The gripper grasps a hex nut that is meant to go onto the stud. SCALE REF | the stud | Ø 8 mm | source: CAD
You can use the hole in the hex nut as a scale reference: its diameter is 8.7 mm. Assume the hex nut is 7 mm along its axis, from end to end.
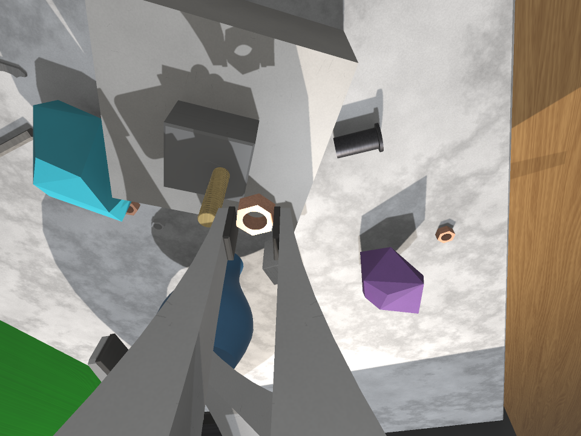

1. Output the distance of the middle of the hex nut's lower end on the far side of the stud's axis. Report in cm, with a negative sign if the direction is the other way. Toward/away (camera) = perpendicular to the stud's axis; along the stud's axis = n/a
-1.1
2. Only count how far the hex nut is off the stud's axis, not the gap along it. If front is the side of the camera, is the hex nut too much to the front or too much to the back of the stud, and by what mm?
Too much to the front, 11 mm.
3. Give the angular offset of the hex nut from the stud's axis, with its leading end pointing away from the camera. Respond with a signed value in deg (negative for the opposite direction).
1
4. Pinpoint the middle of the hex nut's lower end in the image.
(256, 208)
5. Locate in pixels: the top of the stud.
(207, 220)
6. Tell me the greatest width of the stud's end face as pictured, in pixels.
21 px
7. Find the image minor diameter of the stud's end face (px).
14 px
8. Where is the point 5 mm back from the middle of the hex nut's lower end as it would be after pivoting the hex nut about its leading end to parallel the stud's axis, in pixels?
(255, 217)
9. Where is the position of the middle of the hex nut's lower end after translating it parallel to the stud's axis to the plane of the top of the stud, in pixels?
(256, 208)
